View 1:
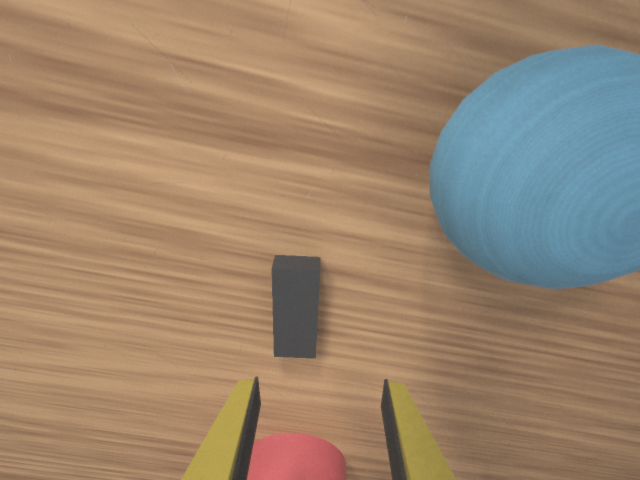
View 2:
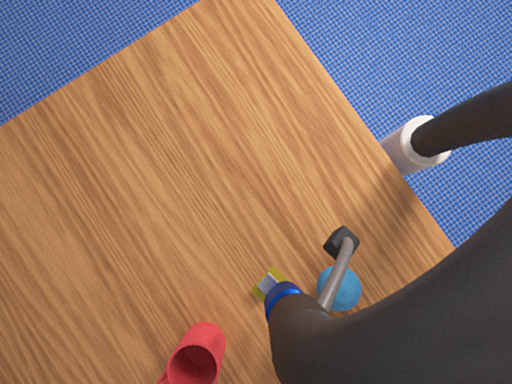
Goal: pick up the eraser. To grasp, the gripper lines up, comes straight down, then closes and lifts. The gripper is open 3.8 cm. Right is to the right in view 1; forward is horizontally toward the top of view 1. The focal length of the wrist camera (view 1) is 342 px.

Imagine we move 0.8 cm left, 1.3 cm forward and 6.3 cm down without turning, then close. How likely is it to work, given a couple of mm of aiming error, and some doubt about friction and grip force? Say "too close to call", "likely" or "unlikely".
too close to call

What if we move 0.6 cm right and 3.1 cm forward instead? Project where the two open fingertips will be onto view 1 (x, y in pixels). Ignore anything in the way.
[271, 311] and [413, 314]

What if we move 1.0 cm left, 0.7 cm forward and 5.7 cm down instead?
[257, 270] and [341, 271]

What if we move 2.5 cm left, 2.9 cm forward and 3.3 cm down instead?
[198, 256] and [305, 258]

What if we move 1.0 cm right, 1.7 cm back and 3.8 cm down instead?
[300, 342] and [388, 344]

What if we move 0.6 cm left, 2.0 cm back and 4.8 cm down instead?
[267, 331] and [350, 333]

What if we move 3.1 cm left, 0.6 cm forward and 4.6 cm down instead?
[205, 287] and [294, 288]

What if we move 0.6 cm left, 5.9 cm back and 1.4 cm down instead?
[262, 456] and [351, 458]
